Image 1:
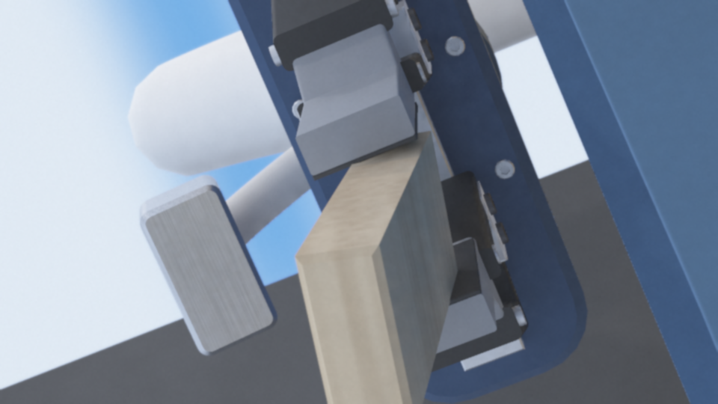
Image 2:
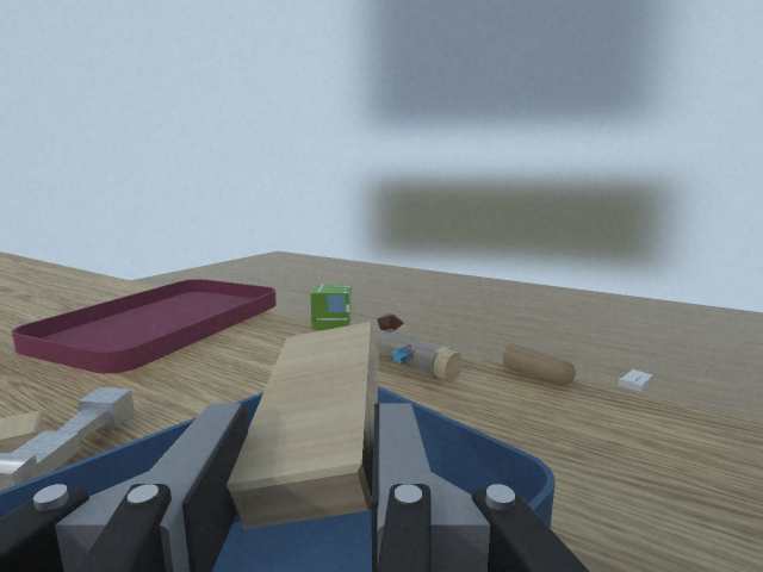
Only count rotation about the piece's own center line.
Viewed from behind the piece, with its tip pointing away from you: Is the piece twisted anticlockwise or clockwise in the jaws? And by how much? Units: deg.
12 degrees anticlockwise

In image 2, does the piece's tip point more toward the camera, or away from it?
Away

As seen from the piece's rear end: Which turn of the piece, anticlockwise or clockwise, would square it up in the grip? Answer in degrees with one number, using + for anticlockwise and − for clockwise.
-12

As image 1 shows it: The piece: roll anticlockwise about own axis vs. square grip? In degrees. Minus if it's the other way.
-12

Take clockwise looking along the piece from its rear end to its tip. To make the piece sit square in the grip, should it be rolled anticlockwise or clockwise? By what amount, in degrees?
12 degrees clockwise
